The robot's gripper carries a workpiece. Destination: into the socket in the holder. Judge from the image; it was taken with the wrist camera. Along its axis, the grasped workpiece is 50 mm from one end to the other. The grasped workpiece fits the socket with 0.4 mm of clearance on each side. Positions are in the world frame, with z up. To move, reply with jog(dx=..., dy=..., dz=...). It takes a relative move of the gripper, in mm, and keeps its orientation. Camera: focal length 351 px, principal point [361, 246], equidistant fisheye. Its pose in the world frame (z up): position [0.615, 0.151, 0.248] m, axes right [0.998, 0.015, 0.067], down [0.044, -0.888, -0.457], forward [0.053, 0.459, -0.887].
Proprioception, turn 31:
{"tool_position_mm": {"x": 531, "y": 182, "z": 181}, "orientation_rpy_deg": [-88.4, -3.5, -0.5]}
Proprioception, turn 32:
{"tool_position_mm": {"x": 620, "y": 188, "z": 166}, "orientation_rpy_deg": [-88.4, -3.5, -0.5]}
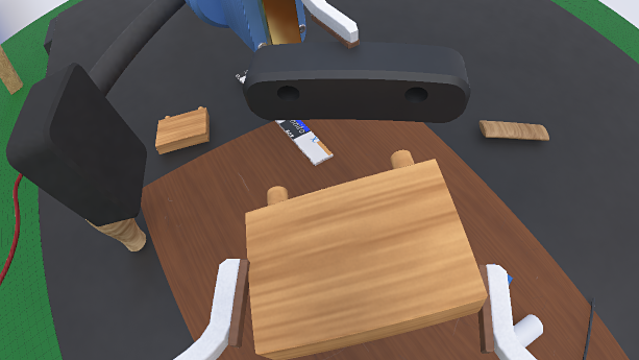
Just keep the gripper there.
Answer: jog(dx=0, dy=0, dz=0)
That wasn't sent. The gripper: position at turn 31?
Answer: {"x": 531, "y": 182, "z": 181}
